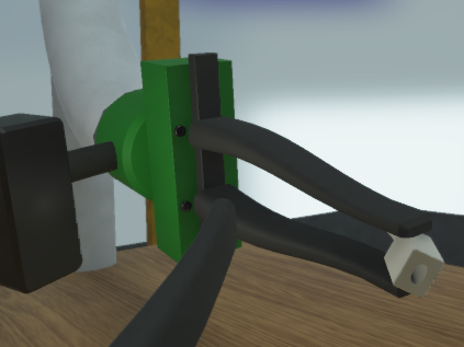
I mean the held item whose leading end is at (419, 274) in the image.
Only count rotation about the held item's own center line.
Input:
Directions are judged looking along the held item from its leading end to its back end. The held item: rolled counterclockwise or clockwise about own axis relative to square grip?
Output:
Clockwise

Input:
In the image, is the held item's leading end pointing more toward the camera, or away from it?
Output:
Toward

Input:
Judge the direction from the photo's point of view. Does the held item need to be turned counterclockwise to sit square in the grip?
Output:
Yes

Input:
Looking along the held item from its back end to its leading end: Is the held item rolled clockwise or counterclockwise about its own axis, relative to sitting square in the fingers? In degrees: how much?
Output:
29 degrees counterclockwise
